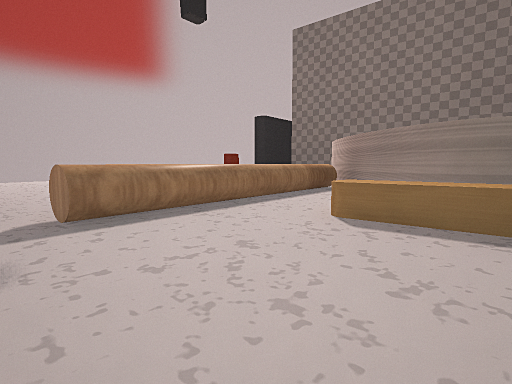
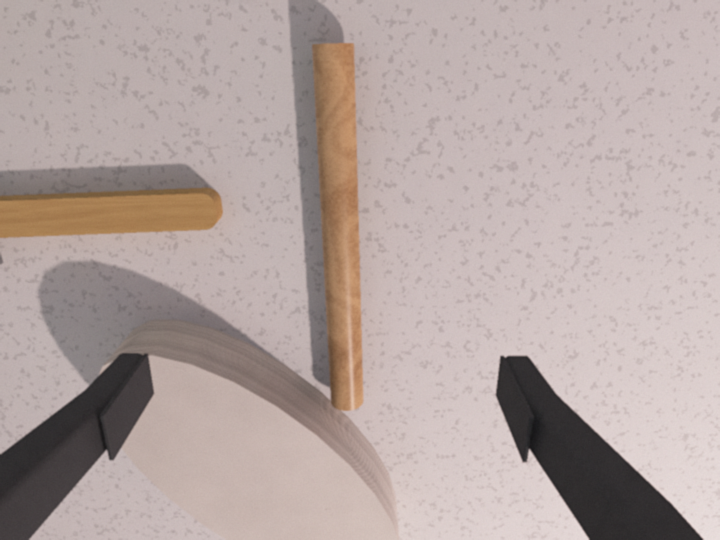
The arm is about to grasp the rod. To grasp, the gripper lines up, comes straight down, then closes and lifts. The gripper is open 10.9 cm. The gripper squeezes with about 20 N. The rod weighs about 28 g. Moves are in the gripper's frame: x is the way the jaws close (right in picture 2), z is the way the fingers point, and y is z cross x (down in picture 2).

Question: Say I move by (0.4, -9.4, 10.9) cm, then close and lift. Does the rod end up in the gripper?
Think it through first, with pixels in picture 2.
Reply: Open fingertips: (221, 55) and (469, 57)
Their height above the table: 0.5 cm
Way in: clear.
The fingers overlap it by 1.3 cm from their tips.
Width at the pads: 1.7 cm
Once gripped, the pads press on it head-on.
Weight: about 28 g
Center of mass: (341, 245), 8.7 cm horizontally from the middle of where it's gripped
The pads can hold that.
Answer: Yes

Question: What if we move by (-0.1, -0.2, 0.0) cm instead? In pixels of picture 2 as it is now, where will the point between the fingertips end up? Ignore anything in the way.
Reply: (322, 369)

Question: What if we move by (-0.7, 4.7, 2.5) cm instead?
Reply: (312, 441)

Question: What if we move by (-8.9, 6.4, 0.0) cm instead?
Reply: (80, 526)

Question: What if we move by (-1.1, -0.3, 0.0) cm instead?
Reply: (290, 364)

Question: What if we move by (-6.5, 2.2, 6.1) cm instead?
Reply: (184, 340)

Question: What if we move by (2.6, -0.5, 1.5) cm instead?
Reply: (403, 338)

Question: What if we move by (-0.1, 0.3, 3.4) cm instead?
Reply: (327, 333)

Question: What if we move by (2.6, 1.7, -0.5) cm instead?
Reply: (406, 428)
